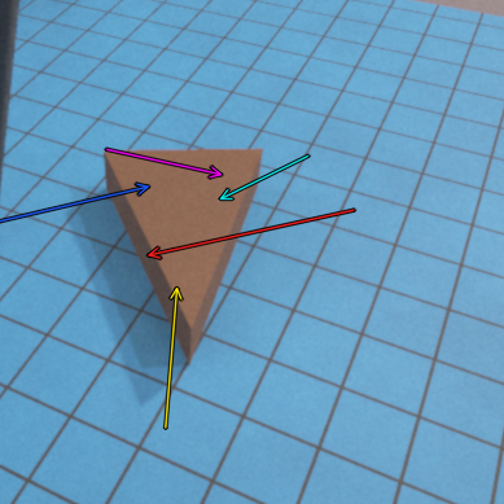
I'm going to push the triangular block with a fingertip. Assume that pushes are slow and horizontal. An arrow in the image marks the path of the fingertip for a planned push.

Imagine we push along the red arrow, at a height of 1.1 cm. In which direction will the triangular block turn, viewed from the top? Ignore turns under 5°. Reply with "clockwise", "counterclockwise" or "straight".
clockwise
